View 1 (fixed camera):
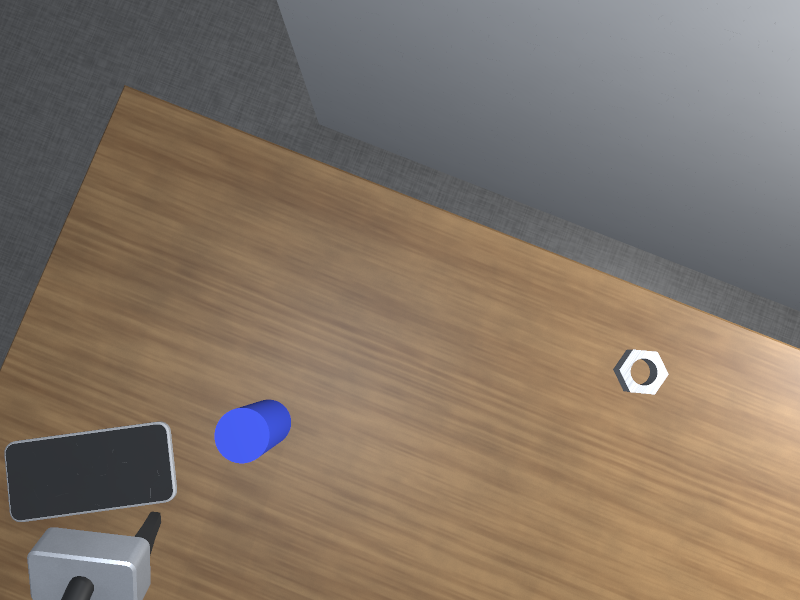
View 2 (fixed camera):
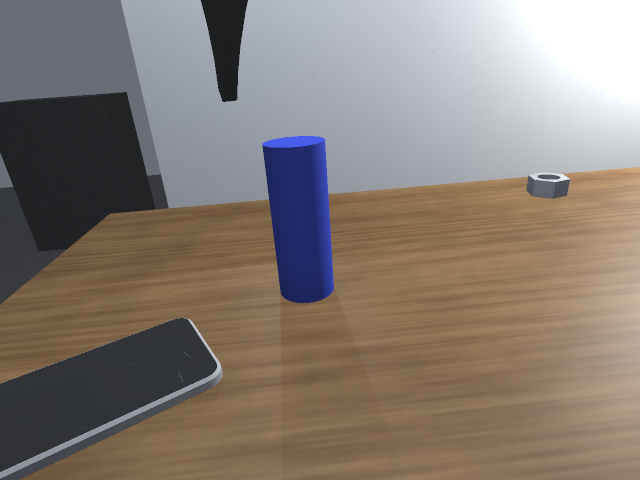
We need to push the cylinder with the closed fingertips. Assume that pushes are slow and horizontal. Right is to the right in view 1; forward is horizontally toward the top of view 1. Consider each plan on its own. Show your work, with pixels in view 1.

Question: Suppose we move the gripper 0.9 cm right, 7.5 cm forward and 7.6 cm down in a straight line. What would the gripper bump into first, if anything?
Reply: Path of the gripper's tip: [156, 515] to [199, 403]
Height above the table: 14.9 cm to 7.3 cm
Nothing is in the way.
Answer: Nothing

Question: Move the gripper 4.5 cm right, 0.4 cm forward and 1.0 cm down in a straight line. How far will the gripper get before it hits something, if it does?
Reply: Path of the gripper's tip: [156, 515] to [223, 506]
Height above the table: 14.9 cm to 13.9 cm
Nothing is in the way.
Answer: All the way

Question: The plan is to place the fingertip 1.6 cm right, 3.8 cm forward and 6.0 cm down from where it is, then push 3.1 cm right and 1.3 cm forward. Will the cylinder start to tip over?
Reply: Center of mass: [256, 428]
Path: [202, 451] to [241, 435]
The push is 8.9 cm up, and the edge of the base is 2.1 cm past the center of mass.
Tipping takes table friction over about 0.2, and most tables have more.
Answer: Yes
